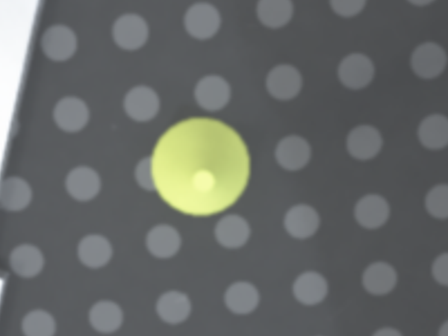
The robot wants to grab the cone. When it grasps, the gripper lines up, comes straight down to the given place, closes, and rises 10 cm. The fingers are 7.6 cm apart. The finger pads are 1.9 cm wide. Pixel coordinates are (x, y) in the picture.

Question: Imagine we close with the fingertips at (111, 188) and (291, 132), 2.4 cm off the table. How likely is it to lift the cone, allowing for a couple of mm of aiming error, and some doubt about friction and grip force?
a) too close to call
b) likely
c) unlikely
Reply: a
